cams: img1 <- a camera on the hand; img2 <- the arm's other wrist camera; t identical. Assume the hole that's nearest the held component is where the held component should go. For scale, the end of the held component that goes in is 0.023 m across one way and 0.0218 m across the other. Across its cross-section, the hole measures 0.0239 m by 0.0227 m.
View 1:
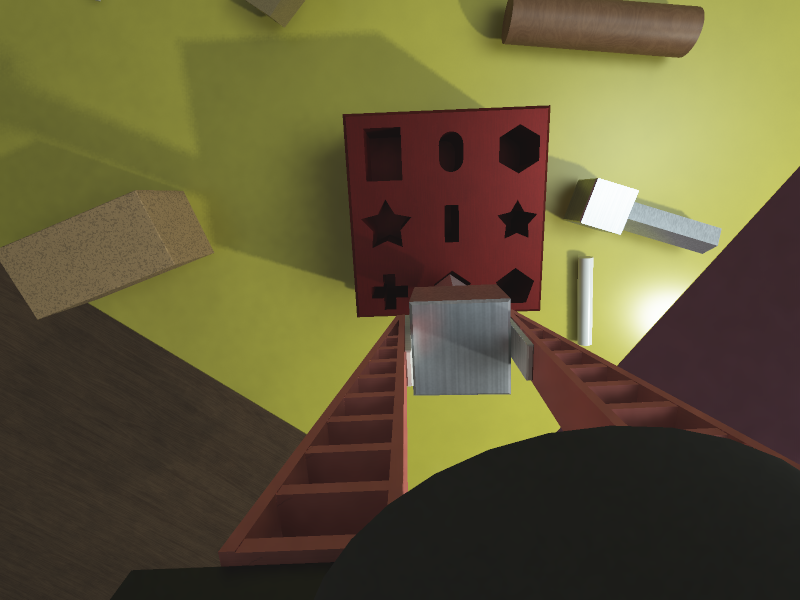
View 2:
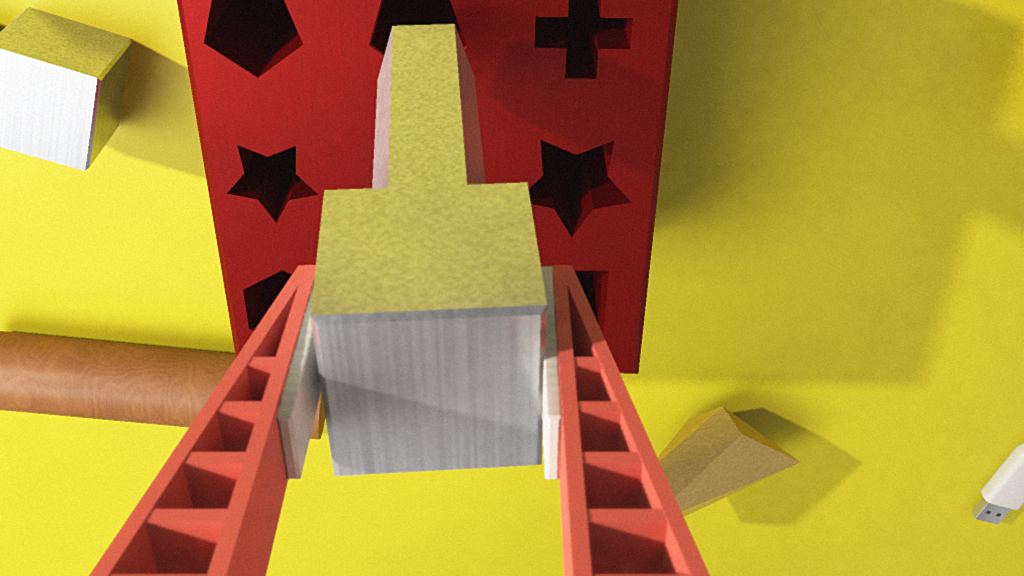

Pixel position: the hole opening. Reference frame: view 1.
(452, 289)
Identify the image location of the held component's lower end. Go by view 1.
(450, 293)
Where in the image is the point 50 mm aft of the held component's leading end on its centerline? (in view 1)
(453, 310)
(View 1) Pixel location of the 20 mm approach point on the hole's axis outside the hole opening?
(455, 297)
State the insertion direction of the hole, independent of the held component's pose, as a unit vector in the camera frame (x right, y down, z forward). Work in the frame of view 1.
[0.00, -0.26, 0.97]
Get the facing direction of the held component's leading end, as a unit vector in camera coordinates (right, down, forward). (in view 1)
[0.08, -0.19, 0.98]
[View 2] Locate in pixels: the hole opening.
(417, 30)
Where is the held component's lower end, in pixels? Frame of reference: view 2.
(425, 63)
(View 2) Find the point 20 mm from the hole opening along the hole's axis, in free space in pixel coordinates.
(411, 61)
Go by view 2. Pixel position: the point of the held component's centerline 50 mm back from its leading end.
(428, 178)
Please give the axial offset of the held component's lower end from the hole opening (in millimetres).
17.2 mm
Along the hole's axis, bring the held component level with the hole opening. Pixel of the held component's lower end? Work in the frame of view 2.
(430, 37)
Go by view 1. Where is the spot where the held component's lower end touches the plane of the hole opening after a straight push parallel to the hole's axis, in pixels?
(447, 287)
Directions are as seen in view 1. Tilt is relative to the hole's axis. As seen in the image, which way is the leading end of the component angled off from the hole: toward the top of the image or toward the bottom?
bottom
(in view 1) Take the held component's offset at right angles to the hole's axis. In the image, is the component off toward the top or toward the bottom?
Top
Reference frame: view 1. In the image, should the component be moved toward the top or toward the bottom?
Bottom
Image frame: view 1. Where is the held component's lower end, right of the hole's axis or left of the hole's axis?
Left
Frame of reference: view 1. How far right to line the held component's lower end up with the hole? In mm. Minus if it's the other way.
3.1
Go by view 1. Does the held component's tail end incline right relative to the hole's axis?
No
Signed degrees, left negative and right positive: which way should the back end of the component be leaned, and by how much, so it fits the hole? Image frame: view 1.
+5°
